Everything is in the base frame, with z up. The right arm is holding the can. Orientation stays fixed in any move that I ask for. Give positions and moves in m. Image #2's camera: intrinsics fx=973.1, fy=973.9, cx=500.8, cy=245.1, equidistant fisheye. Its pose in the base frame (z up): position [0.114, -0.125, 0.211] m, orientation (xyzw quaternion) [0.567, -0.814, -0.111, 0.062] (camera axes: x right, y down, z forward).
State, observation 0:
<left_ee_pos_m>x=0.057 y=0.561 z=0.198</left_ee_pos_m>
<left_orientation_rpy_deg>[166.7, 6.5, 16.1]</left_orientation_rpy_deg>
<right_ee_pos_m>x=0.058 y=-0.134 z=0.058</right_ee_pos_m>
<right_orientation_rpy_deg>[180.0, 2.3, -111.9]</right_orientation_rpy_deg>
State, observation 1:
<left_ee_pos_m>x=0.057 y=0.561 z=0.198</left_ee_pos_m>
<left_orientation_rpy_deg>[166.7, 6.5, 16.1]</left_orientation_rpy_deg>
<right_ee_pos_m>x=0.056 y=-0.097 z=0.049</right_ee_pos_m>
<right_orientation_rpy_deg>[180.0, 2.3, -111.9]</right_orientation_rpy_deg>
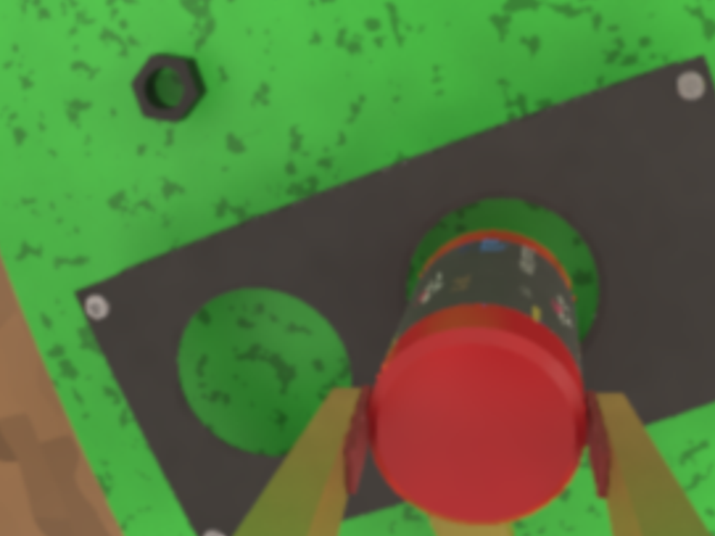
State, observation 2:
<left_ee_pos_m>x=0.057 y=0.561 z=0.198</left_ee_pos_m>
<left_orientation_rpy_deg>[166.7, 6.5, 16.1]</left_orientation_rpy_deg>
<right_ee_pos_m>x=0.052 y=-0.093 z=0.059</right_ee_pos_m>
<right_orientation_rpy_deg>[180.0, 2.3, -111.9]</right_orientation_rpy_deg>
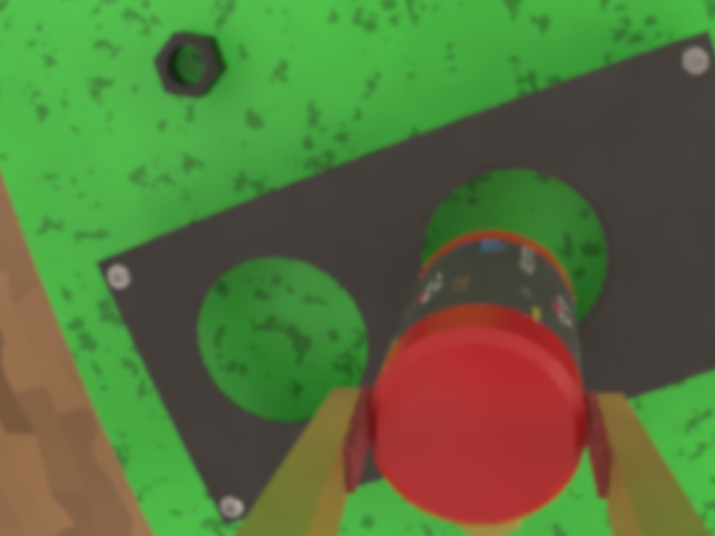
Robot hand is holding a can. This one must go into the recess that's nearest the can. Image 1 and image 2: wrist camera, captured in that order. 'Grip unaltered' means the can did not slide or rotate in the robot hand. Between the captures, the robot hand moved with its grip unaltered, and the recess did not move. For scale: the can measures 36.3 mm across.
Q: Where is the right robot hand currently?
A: x=0.052 y=-0.093 z=0.059

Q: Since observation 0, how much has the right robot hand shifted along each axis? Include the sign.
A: x=-0.006 y=0.041 z=0.001

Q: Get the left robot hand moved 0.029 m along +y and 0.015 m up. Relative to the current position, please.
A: x=0.000 y=0.029 z=0.015
